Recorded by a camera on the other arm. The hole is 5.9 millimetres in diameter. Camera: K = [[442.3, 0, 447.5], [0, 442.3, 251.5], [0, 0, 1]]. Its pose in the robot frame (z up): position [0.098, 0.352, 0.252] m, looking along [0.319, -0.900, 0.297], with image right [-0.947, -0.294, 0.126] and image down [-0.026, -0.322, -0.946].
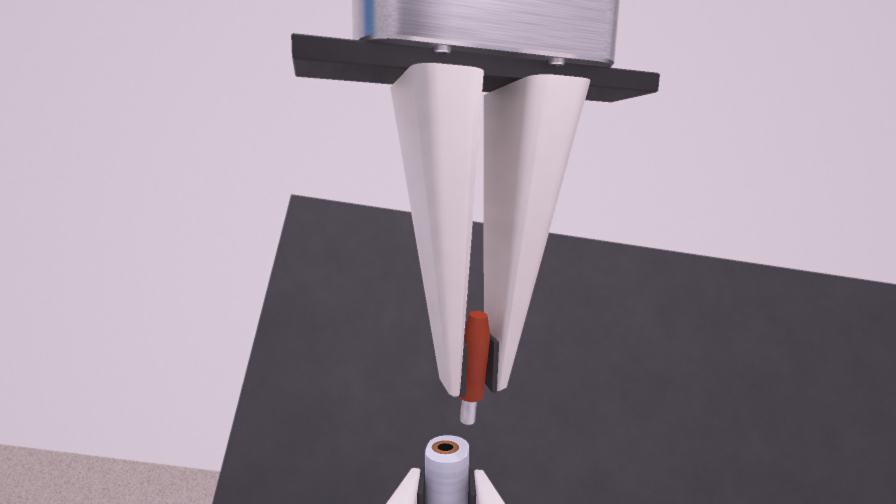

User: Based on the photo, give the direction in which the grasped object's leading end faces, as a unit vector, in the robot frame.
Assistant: [0.13, -0.53, -0.84]

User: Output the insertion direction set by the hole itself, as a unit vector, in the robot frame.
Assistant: [0.00, -0.37, -0.93]

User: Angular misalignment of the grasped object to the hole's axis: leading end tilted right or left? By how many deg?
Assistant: 4.2° left

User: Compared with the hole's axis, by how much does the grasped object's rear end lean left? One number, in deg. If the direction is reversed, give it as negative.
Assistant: -4.2

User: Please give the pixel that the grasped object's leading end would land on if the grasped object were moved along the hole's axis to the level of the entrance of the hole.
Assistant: (466, 454)

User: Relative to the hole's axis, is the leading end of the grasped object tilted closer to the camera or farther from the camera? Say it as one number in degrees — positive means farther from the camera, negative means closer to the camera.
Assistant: +12.6

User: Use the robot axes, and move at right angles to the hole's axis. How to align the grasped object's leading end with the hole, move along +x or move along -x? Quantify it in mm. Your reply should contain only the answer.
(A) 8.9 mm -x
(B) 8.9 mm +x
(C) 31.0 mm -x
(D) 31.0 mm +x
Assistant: B

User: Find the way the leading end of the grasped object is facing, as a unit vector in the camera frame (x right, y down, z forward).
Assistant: [-0.08, 0.96, 0.27]

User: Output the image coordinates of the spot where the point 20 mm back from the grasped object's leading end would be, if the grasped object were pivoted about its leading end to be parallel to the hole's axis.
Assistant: (468, 365)

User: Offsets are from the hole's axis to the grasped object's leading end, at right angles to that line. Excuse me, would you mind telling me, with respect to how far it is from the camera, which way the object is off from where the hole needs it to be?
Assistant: Too near the camera

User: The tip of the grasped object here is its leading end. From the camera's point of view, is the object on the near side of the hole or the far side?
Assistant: The near side.

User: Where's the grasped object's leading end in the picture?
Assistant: (467, 421)

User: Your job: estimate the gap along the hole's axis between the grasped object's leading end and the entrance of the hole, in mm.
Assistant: 12.0

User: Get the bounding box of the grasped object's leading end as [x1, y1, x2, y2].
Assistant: [461, 418, 472, 425]

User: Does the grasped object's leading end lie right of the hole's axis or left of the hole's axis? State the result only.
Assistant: right

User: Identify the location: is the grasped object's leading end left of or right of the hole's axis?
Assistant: right

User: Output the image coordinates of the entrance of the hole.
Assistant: (445, 447)

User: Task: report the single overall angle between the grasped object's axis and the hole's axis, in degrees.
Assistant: 13.3
